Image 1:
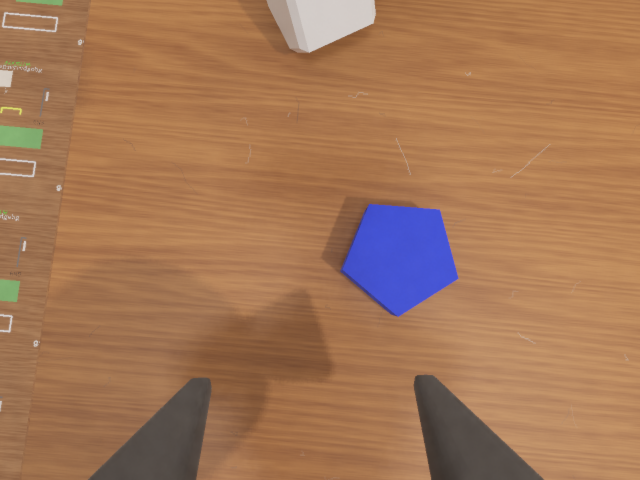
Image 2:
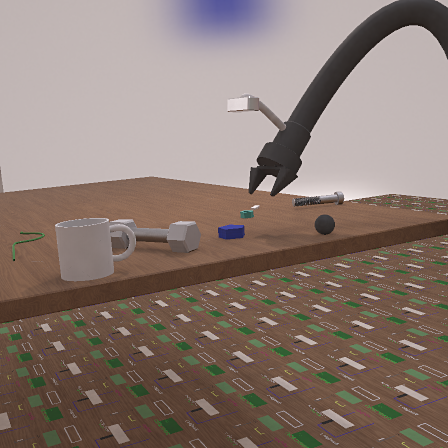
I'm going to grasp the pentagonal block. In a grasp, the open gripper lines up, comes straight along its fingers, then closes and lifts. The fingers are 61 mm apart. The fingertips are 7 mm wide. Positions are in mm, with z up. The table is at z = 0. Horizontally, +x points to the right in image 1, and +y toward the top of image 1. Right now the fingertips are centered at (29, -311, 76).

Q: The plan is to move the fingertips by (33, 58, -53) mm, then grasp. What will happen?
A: The fingers miss it, and close on air.
